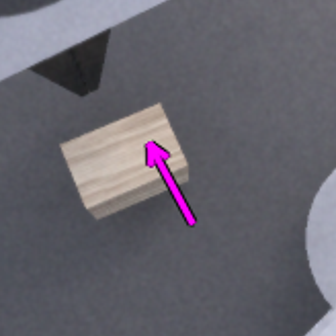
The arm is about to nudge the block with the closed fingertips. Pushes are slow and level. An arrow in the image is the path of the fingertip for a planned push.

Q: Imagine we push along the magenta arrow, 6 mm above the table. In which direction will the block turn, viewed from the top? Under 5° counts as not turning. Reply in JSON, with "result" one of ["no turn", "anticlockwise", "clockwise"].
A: {"result": "anticlockwise"}
